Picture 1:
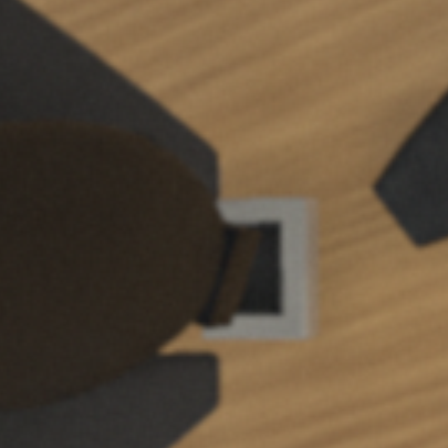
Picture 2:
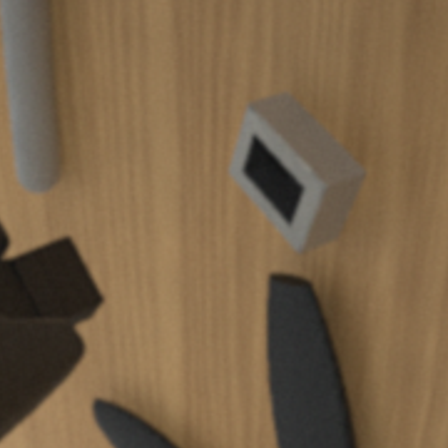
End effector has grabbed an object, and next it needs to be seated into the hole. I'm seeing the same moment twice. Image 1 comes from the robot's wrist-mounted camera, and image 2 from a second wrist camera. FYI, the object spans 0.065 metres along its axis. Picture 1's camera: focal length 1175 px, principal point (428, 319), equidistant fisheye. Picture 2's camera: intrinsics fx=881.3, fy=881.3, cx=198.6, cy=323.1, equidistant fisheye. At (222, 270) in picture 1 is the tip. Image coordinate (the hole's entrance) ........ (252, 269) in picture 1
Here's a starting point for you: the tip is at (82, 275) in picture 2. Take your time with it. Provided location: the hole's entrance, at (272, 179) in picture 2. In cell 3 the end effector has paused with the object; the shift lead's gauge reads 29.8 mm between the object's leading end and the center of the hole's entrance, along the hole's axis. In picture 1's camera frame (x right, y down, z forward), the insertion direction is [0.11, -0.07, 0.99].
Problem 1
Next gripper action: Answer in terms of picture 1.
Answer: Turn the object 19.0° counterclockwise, as seen from its tail end. Shift the object 5 mm left and 1 mm down in the image. Then push it straight in.
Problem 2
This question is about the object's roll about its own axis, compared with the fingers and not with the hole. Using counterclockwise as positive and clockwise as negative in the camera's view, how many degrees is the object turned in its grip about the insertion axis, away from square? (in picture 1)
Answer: -19.0°
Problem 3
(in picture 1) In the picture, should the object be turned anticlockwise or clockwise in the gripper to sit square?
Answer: anticlockwise
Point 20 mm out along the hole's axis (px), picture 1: (204, 274)
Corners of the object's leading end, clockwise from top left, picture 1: (212, 218), (261, 234), (232, 323), (184, 305)
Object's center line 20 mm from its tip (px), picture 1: (153, 269)
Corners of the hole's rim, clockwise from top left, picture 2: (254, 135), (302, 188), (289, 223), (243, 171)
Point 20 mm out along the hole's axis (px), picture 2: (150, 222)
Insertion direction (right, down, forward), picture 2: [0.82, -0.36, 0.45]
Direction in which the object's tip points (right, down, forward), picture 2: [0.80, -0.38, 0.47]
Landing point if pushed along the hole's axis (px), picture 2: (266, 206)
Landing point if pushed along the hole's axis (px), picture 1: (290, 263)
